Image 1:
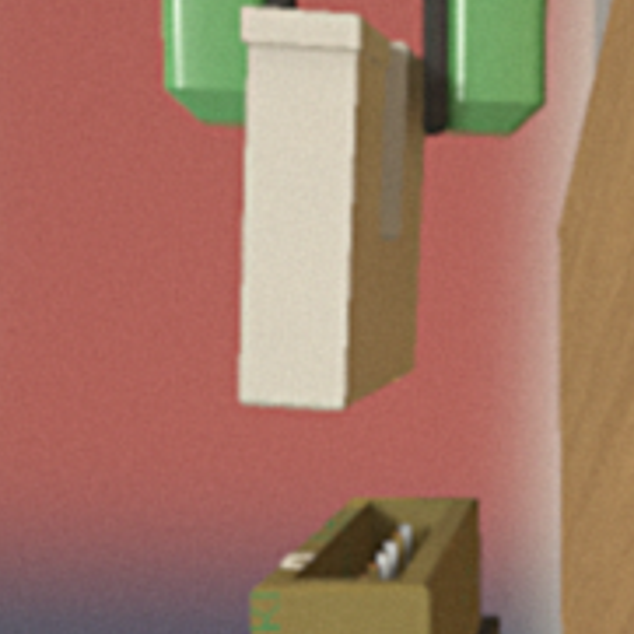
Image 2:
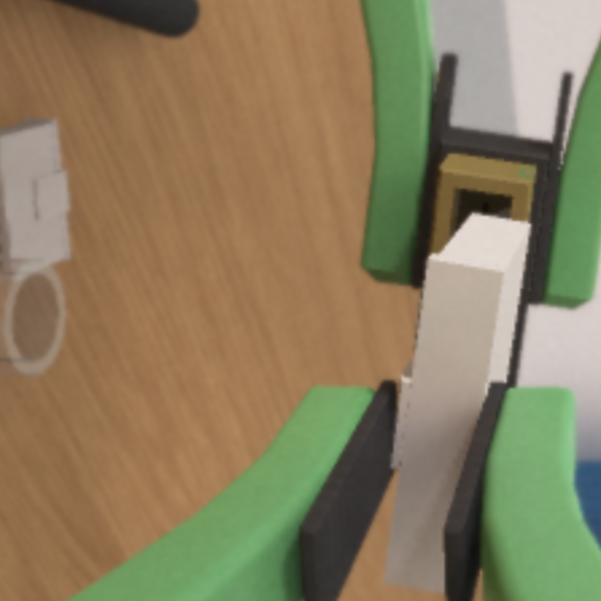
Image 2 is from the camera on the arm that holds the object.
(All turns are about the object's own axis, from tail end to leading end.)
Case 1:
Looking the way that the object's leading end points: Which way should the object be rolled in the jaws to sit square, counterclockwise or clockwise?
counterclockwise
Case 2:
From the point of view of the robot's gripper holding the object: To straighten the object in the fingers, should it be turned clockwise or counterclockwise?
counterclockwise
